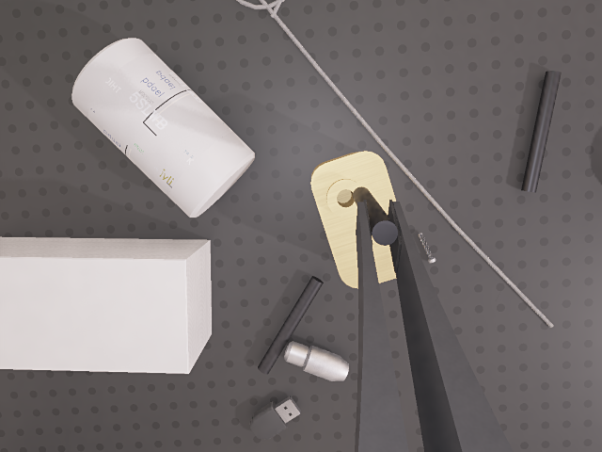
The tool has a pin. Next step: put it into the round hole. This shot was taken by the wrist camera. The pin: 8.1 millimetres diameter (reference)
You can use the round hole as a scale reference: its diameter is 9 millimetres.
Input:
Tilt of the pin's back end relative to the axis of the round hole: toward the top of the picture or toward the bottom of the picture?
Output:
Down
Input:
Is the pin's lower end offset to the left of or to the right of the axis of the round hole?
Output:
Right
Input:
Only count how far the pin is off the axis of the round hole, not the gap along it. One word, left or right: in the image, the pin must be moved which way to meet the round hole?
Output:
left
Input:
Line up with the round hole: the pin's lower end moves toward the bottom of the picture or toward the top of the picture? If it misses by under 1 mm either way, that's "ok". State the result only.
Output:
Down
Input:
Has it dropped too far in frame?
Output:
No
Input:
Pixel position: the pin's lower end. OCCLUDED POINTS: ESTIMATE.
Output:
x=361, y=195
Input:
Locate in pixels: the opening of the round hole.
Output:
x=345, y=198
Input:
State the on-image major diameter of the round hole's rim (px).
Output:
18 px
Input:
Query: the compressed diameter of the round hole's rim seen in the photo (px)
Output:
18 px
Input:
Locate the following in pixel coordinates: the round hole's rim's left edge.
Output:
x=336, y=198
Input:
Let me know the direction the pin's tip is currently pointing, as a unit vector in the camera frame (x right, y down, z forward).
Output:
[0.03, -0.22, 0.97]
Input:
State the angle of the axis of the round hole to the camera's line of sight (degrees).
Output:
6.5°
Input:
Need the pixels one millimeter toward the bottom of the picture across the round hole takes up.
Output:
2.0
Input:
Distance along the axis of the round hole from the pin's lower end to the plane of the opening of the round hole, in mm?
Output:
Hard to tell from nearly end-on: probably 0 to 23 mm. A side view would help.
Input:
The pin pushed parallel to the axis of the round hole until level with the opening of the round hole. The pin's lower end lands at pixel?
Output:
x=357, y=192
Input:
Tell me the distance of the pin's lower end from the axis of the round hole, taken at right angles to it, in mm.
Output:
6.6 mm
